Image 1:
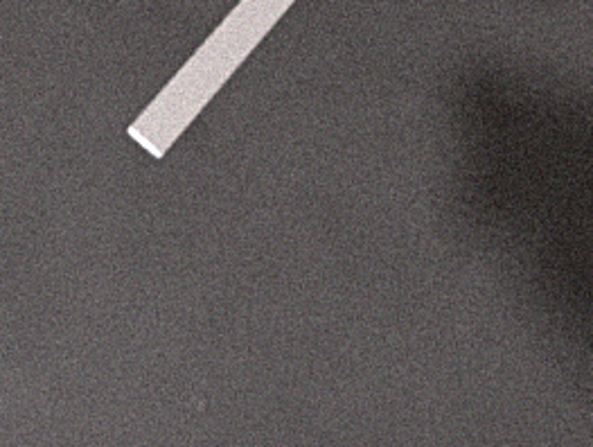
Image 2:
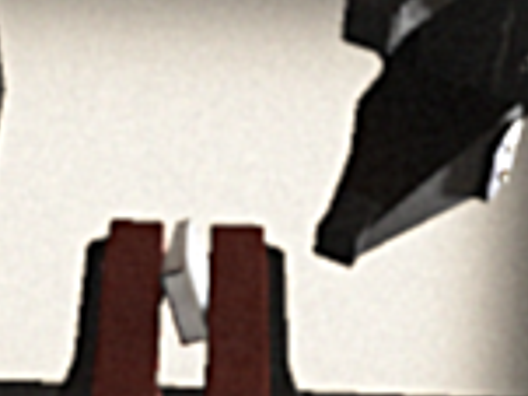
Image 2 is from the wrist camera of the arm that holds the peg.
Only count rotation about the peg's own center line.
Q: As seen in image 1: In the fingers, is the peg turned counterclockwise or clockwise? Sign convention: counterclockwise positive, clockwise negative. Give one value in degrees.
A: -19
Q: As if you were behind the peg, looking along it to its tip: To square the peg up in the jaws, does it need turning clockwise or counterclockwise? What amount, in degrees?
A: 19 deg clockwise
